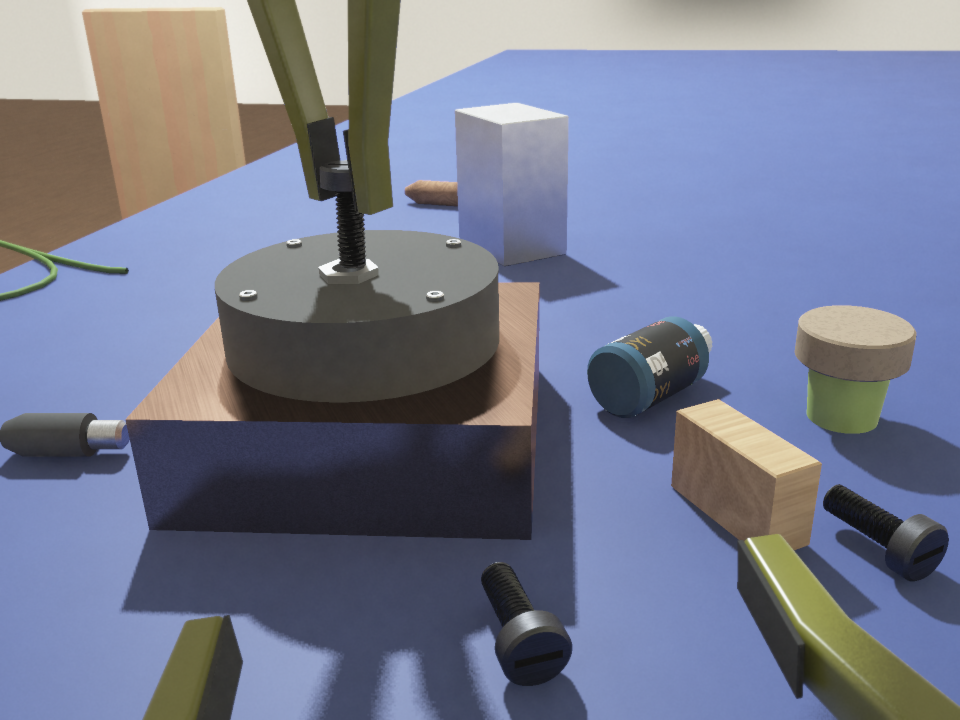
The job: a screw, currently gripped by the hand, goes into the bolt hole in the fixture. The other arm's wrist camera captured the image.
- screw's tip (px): [352, 264]
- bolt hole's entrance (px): [348, 267]
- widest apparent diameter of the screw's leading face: 27 px
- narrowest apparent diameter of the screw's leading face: 8 px
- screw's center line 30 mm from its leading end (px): [348, 179]
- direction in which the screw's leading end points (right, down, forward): [0.00, 0.92, 0.39]
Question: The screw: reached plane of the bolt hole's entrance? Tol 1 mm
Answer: yes
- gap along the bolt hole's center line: 0.4 mm
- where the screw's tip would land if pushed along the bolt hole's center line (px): [352, 265]
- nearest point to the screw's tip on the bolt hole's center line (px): [348, 266]
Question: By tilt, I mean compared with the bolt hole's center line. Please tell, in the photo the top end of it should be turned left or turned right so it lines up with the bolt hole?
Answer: left
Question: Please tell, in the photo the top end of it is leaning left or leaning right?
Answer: right
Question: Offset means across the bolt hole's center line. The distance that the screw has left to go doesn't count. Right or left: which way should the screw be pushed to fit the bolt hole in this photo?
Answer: It should be pushed to the left.
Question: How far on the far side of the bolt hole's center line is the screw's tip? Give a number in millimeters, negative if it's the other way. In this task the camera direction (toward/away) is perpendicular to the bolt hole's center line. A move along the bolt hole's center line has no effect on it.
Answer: 1.2
